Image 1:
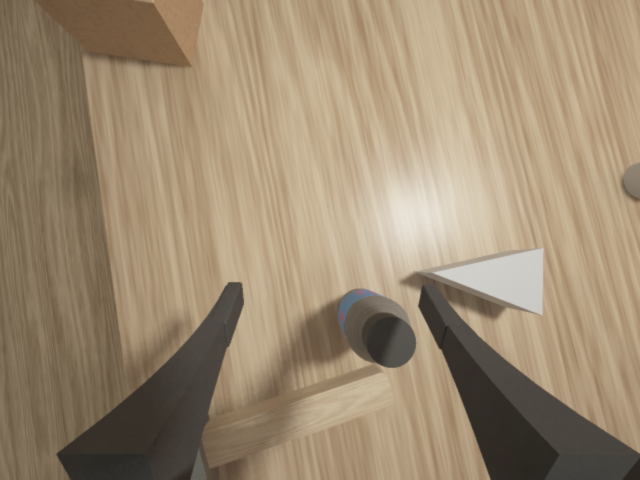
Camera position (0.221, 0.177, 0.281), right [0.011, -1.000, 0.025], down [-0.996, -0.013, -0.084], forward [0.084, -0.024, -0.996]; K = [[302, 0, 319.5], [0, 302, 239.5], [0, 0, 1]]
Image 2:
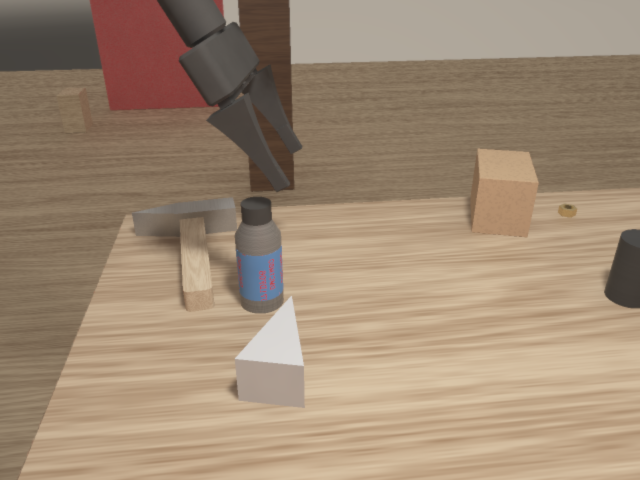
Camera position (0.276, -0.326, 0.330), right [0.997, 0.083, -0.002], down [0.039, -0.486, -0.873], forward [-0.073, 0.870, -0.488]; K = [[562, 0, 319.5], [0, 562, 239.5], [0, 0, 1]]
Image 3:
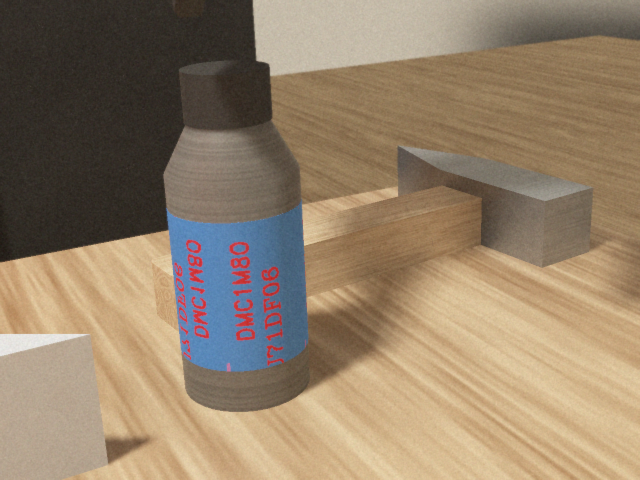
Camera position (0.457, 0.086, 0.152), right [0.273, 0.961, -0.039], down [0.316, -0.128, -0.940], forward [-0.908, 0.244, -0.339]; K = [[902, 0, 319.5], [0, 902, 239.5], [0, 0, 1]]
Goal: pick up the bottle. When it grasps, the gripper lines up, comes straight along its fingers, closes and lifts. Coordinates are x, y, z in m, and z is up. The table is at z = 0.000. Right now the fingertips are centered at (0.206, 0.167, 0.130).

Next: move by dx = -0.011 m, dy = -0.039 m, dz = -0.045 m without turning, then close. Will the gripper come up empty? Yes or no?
No

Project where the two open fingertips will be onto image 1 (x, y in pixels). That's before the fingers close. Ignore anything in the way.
(319, 305) and (454, 307)

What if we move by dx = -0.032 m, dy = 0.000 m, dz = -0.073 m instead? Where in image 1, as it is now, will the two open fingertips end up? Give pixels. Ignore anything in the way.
(264, 328) and (384, 329)

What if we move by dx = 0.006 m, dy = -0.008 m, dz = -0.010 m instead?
(263, 280) and (427, 282)
